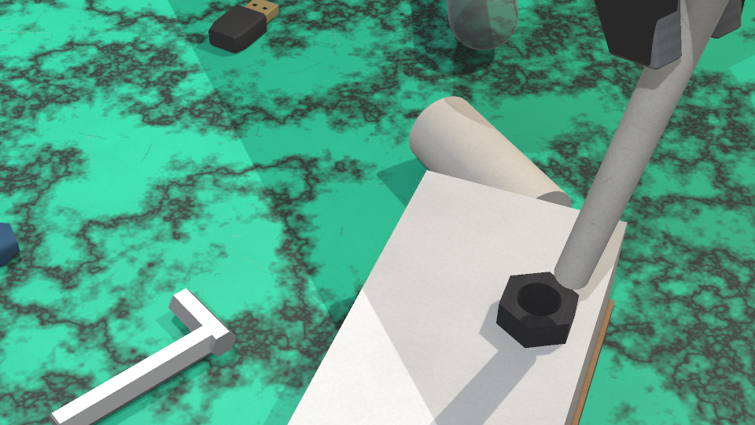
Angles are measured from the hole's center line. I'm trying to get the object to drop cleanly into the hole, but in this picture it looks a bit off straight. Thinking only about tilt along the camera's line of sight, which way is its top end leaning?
Toward the camera
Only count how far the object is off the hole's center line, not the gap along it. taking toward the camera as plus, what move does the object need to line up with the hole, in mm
-1.5 mm
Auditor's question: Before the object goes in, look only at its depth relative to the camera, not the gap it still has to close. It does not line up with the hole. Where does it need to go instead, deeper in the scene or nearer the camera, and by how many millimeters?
Deeper in the scene, 1.5 mm
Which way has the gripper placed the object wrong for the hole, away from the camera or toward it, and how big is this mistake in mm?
Toward the camera, 1.5 mm.
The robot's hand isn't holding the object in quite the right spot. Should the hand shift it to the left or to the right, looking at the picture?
It should shift it to the left.
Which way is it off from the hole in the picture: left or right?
Right
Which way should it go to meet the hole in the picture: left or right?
Left
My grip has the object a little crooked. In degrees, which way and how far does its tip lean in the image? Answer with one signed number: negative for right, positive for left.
8°
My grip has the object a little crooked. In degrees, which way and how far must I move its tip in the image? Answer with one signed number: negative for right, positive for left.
-8°
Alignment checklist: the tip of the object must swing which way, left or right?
right
